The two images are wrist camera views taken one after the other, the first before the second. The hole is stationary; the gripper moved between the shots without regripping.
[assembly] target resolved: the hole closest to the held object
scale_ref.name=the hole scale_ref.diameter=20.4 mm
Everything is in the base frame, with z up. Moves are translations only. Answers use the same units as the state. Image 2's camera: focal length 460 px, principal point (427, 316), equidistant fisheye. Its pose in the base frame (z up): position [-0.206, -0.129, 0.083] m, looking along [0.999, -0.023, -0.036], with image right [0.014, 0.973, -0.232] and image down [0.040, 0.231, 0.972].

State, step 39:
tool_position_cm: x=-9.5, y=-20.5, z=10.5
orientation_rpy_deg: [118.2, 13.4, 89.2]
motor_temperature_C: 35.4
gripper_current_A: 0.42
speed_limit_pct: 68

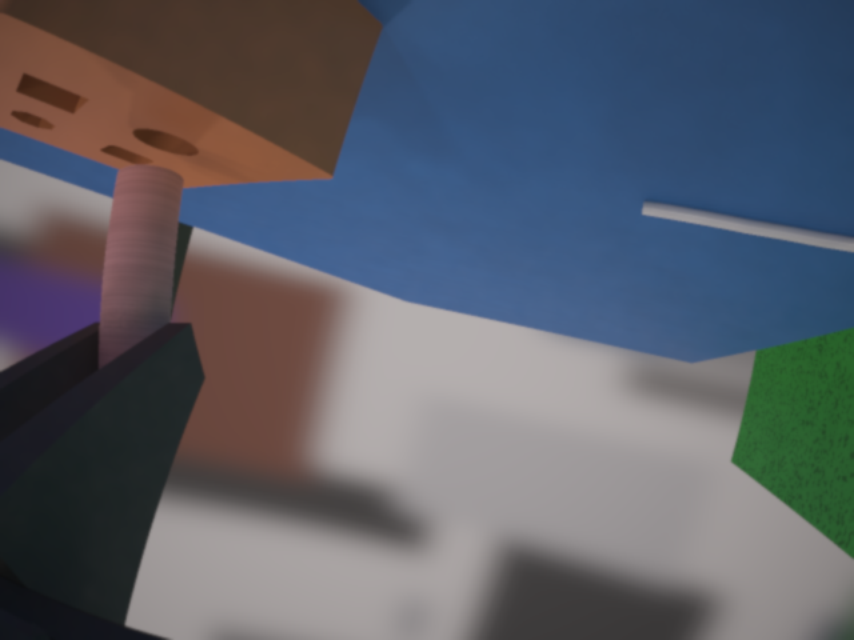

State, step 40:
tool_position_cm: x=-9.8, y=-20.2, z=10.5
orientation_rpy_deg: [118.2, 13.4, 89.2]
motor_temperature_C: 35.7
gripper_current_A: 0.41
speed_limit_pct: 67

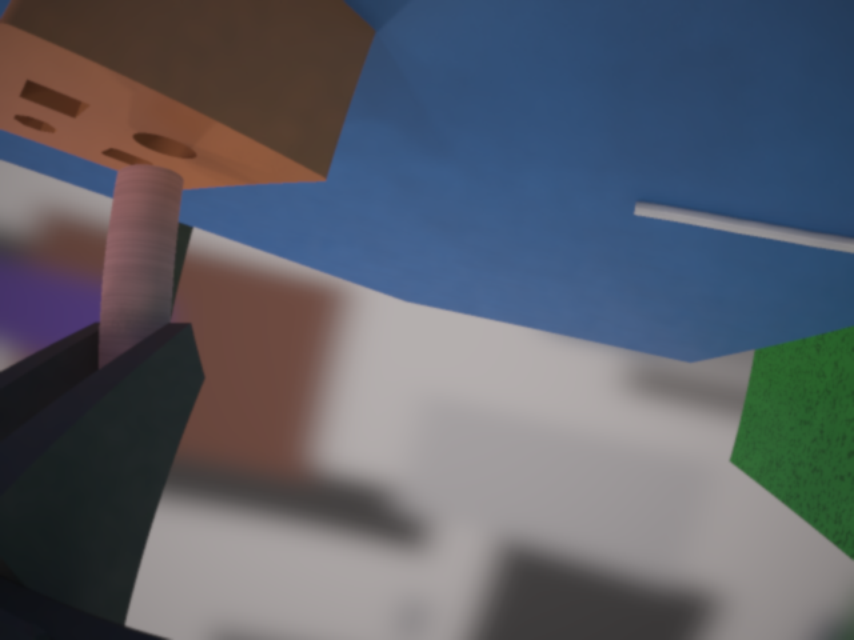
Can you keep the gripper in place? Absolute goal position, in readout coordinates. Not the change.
x=-9.8, y=-20.2, z=10.5
